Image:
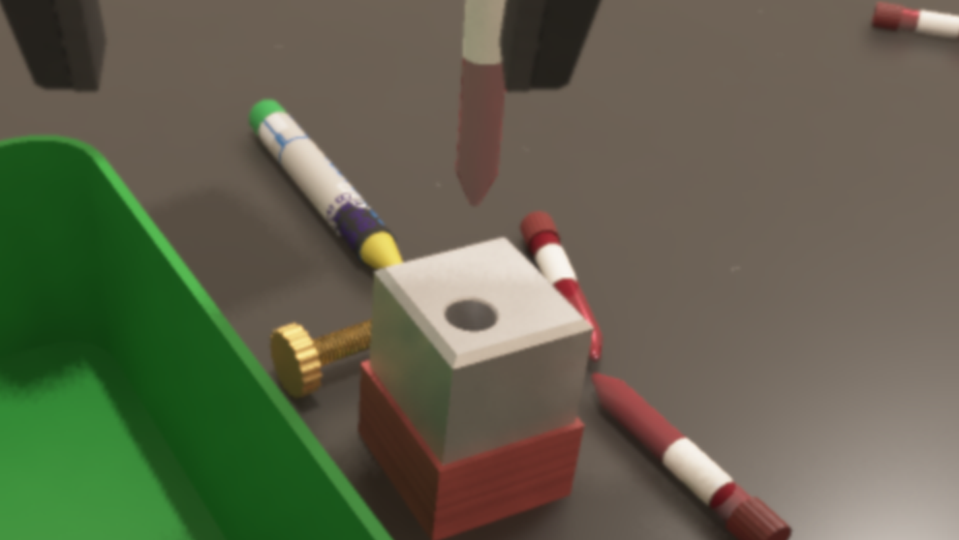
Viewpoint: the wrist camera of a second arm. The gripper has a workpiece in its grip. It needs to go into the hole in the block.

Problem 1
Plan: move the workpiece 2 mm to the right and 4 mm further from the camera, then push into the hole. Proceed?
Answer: Yes. It's already straight, so go ahead.

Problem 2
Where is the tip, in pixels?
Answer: (474, 203)

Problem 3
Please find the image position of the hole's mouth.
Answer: (470, 313)

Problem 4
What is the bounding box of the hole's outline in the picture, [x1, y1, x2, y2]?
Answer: [444, 298, 496, 330]

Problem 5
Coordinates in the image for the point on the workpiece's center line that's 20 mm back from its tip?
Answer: (480, 115)

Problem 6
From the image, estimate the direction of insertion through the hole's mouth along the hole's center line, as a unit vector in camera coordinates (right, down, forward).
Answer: [-0.02, 0.79, 0.61]

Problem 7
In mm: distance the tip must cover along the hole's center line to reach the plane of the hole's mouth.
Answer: 31 mm

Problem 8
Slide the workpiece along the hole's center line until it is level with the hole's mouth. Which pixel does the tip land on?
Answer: (461, 324)

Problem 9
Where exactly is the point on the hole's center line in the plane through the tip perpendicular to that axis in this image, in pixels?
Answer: (484, 193)
